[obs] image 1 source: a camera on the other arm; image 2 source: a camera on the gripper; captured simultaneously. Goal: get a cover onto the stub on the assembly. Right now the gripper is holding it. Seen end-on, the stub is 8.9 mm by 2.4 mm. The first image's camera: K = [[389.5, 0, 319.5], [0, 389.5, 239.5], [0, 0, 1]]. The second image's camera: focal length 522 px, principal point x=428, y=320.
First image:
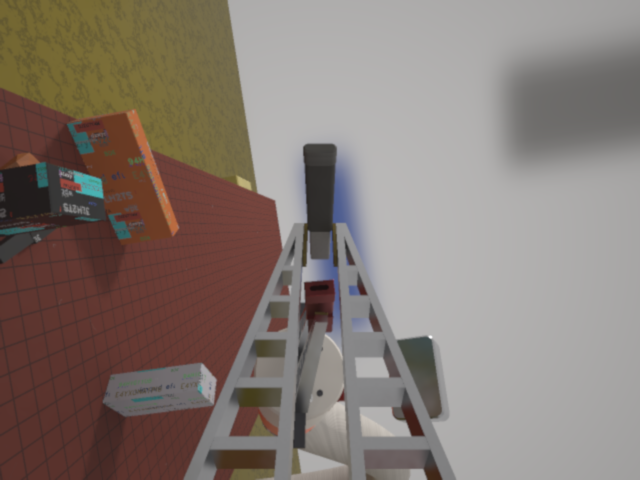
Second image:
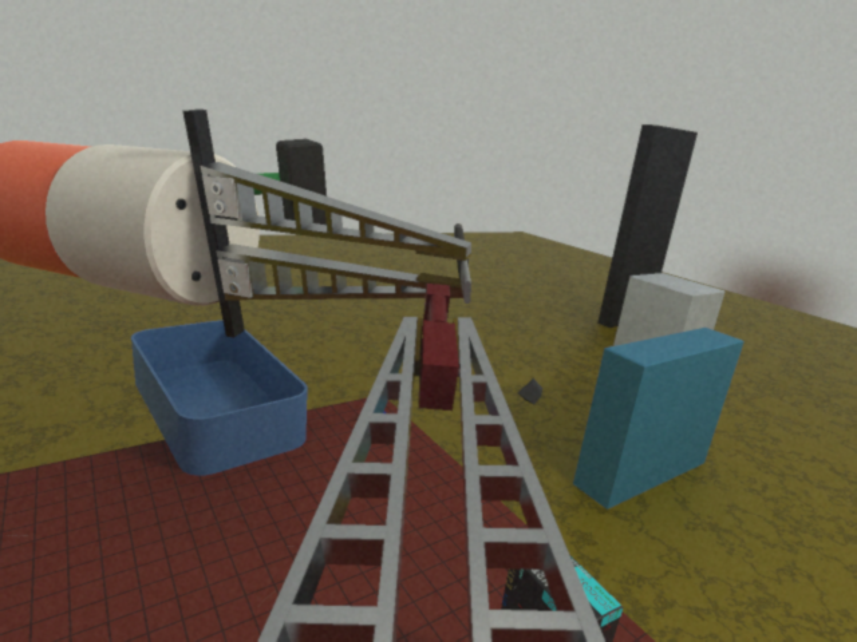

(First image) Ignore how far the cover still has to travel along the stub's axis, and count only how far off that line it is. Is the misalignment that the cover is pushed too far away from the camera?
No

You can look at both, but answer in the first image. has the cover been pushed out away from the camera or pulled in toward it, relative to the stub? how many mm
pulled in toward the camera, 11 mm
